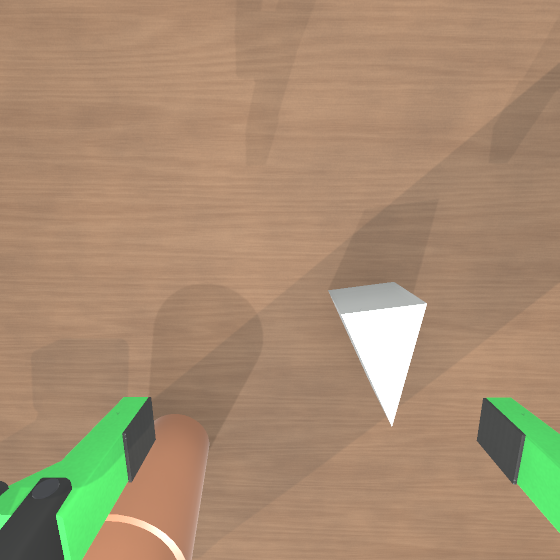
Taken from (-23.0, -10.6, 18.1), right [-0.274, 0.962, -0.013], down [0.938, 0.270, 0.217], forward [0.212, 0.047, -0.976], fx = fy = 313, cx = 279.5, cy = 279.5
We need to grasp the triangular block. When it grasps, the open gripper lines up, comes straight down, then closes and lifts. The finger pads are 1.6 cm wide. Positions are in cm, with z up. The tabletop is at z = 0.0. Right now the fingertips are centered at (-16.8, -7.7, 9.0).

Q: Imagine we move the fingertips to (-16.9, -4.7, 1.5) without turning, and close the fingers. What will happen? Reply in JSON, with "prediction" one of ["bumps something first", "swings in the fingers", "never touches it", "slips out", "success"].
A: {"prediction": "success"}

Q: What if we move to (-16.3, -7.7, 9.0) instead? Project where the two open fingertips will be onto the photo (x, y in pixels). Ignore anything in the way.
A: (150, 432) and (472, 433)

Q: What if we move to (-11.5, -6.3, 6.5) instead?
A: (185, 490) and (425, 491)

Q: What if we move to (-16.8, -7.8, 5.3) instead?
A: (185, 364) and (427, 364)
